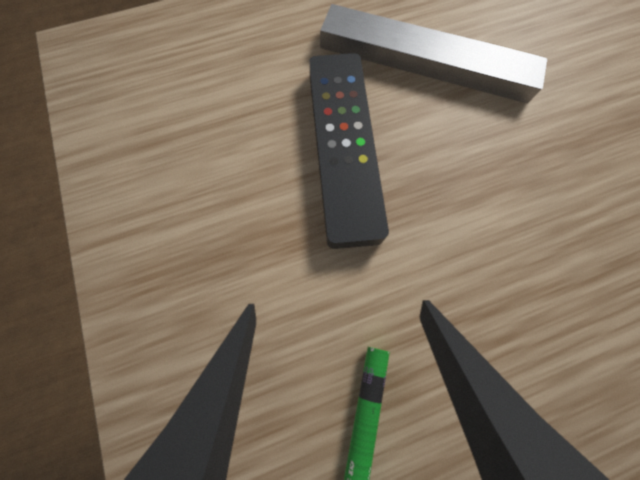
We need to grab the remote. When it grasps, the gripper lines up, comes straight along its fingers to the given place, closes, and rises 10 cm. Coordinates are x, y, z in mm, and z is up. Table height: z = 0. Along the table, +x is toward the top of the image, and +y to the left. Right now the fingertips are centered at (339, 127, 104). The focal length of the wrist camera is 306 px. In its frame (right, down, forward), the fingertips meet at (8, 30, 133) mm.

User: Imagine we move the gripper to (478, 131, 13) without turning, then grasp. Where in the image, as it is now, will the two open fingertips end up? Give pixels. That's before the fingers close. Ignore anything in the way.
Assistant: (280, 148) and (365, 147)

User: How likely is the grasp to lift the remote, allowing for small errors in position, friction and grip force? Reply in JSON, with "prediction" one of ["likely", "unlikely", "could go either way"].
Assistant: {"prediction": "unlikely"}
